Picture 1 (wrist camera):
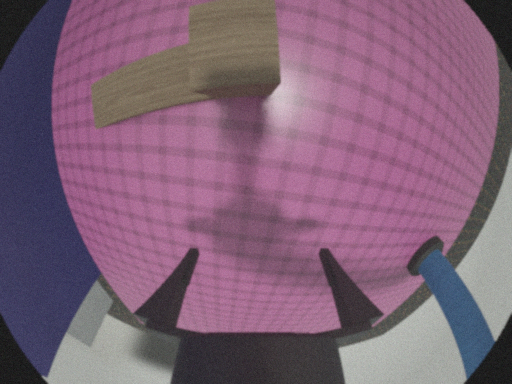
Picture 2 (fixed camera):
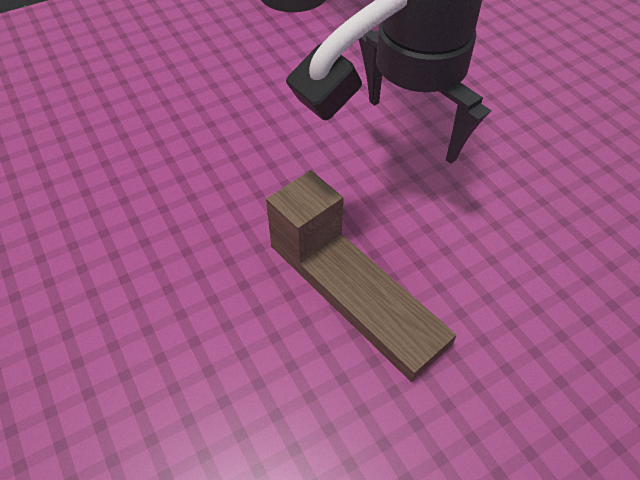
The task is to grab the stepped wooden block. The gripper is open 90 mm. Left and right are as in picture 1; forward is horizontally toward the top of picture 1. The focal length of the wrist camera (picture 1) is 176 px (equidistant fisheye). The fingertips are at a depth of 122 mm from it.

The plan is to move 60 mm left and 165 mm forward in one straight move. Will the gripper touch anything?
Yes.

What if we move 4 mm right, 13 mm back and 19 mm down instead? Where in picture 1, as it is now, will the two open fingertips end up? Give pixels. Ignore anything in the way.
(211, 246) and (314, 245)

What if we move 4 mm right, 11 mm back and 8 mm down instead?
(208, 254) and (318, 253)

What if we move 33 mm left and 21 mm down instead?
(170, 231) and (273, 234)

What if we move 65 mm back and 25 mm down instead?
(217, 275) and (299, 276)

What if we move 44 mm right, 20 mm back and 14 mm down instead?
(257, 256) and (352, 250)

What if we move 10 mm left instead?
(187, 249) and (307, 251)

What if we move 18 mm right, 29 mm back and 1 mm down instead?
(226, 275) and (330, 271)
